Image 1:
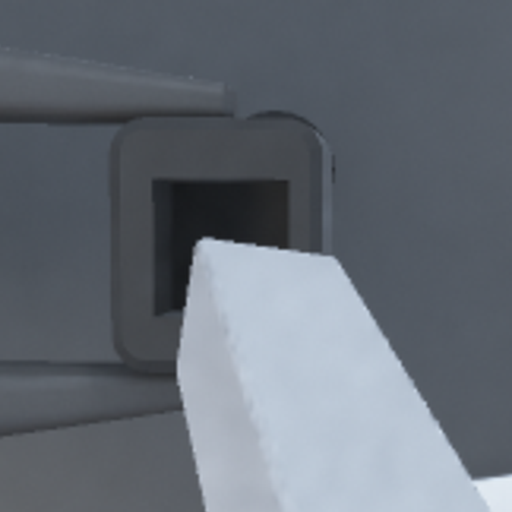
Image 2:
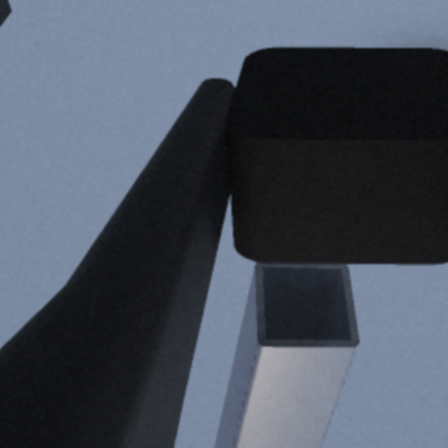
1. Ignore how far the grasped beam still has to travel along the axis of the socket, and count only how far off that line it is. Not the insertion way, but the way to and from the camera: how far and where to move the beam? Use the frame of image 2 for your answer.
9.0 mm closer to the camera
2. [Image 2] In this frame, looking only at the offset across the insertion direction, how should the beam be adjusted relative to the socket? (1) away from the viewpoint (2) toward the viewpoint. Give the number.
2
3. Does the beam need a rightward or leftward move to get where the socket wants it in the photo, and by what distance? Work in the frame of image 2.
Rightward, 8.7 mm
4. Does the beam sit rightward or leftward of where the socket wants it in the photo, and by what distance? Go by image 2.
Leftward, 8.7 mm
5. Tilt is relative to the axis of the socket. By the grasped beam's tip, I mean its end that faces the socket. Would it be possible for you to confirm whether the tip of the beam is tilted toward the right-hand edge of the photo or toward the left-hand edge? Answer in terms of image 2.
It is tilted toward the right-hand edge.
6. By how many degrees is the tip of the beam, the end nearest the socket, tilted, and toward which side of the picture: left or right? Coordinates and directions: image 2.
11° to the right
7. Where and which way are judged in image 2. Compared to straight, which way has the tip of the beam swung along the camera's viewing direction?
Toward the camera
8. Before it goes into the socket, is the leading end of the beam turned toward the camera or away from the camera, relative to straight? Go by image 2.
toward
